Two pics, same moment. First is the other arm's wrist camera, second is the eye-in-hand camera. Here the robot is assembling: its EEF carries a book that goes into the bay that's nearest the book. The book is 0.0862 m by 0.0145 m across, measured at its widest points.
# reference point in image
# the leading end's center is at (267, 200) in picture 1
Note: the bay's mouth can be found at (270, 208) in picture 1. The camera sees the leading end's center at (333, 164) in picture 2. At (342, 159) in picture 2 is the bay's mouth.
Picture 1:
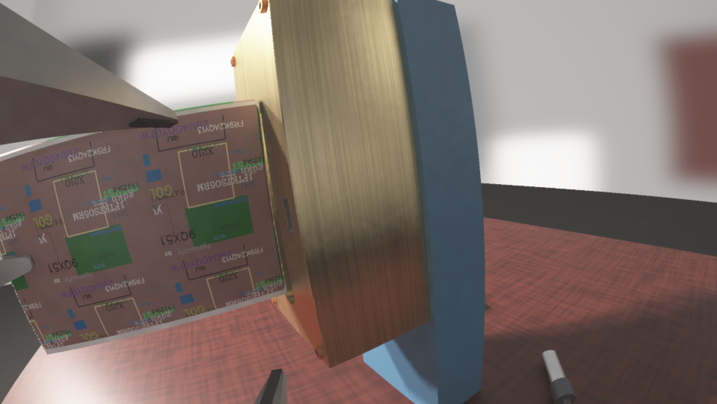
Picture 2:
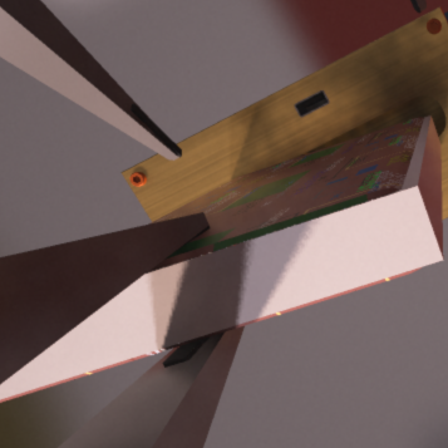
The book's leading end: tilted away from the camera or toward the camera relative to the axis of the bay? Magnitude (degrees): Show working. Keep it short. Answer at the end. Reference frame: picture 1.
If it were straight, the book would be seen about 77° from end-on
It's seen about 77° from end-on
Its back end leans 77 - 77 = 0°
Final answer: 0°
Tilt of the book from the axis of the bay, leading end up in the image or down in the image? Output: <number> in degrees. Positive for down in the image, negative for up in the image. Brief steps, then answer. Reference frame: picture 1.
Leading end at (267, 200)
50 mm back along its center line: (153, 226)
If it were straight, that would be at (153, 226)
The difference has a component of 0.5 px down in the image
At about 2.52 px/mm, that's 0.5 / 2.52 = 0.2 mm
Its back end leans asin(0.2 / 50) = 0° that way
Final answer: 0
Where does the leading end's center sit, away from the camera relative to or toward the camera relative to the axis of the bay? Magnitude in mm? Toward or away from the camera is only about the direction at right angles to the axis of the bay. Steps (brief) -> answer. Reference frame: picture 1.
Picture 1: leading end at (267, 200), bay at (270, 208)
Picture 2: leading end at (333, 164), bay at (342, 159)
Let g be the gap along the axis, d the offset away from picture 1's camera, and s the offset downward in picture 1
s ≈ -3.8 mm
In picture 1 it looks 0.4 mm out along the axis: 0.97 g + 0.24 d = 0.4
In picture 2 it looks -0.8 mm across the axis (down is positive): 1.0 d + 0.07 s = -0.8
Solving: g = 0.5 mm, d = -0.5 mm
Final answer: 0.5 mm toward
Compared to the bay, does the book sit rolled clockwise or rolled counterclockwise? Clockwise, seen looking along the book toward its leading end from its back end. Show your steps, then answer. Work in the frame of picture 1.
Across its leading end, its midline runs from (255, 100) to (282, 286)
Matched to the bay, that would run from (252, 102) to (286, 291)
So it's rolled about 8° clockwise
Final answer: Clockwise
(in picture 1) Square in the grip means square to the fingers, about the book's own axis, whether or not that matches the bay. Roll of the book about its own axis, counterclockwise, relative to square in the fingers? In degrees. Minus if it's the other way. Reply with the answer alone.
0
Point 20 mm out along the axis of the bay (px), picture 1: (225, 219)
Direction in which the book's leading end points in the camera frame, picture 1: [0.86, -0.21, 0.47]
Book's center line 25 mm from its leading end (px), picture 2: (318, 177)
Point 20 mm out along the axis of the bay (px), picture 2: (330, 168)
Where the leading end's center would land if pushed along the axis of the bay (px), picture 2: (333, 164)
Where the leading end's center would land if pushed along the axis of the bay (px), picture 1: (268, 200)
